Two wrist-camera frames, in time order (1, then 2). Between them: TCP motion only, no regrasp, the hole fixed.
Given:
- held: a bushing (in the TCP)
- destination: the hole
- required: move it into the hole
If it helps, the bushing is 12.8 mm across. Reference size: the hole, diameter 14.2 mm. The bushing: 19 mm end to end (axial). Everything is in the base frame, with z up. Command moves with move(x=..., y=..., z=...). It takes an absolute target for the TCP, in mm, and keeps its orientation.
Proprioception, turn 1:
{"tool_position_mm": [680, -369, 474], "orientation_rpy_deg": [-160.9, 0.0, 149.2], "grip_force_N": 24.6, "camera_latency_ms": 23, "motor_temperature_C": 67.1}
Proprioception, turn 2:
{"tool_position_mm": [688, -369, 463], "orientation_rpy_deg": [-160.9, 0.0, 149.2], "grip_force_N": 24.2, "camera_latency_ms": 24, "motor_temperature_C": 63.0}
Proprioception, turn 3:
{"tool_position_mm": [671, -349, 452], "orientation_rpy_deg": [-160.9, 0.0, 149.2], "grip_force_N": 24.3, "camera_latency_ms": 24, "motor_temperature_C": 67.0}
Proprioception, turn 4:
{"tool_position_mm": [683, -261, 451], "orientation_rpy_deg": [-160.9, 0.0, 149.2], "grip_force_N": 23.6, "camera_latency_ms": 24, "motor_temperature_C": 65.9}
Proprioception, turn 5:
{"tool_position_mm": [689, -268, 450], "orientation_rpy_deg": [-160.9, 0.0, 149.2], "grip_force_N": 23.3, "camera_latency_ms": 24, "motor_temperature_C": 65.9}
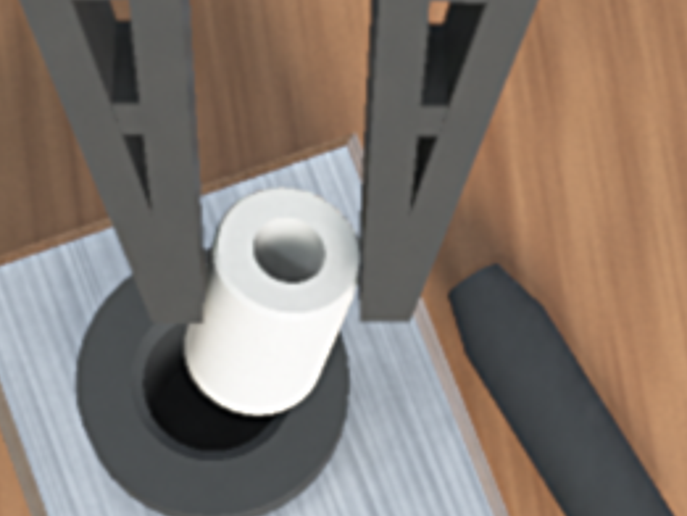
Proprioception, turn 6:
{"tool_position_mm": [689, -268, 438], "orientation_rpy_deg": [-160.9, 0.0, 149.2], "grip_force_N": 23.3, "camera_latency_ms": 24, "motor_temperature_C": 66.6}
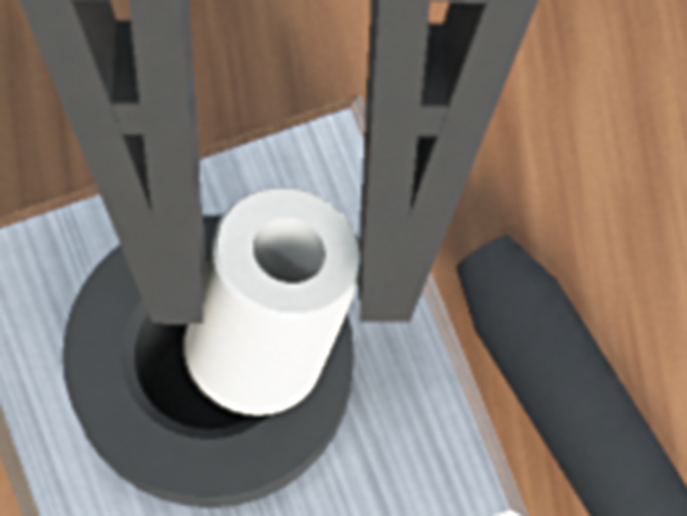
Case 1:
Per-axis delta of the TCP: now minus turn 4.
[6, -7, -13]
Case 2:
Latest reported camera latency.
24 ms
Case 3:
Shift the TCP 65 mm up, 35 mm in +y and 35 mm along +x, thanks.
move(x=724, y=-233, z=503)
